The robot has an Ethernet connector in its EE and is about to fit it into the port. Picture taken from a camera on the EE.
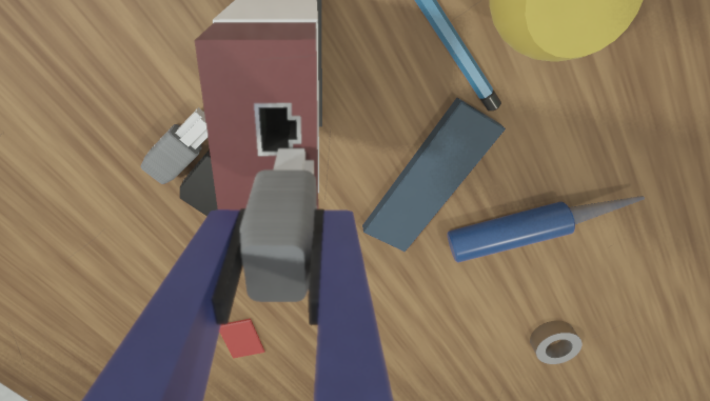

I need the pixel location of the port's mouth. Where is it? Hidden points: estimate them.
[274, 130]

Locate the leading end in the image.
[292, 168]

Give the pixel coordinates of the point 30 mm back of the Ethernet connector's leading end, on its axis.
[280, 241]

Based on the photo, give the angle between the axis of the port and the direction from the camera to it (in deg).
23 degrees

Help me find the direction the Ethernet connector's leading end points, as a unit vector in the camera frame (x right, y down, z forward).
[0.02, -0.53, 0.85]

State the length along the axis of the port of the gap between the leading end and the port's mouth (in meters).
0.0015 m

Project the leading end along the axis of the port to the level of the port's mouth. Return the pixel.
[292, 165]

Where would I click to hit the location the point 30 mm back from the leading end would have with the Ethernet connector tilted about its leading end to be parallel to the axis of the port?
[287, 235]

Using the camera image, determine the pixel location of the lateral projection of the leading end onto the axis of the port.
[273, 132]

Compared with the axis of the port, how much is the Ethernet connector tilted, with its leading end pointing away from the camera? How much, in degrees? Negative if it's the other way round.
-3

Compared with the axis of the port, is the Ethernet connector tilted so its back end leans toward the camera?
No

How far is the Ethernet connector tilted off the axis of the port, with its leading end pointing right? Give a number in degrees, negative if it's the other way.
2

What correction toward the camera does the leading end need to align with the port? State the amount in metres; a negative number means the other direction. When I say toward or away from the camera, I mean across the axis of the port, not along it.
0.0092

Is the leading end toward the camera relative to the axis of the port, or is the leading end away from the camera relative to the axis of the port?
Away

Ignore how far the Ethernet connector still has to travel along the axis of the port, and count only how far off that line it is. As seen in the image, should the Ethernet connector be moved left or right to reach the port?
Left

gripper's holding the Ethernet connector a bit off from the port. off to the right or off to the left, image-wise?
to the right

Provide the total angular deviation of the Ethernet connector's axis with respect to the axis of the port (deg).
4 degrees
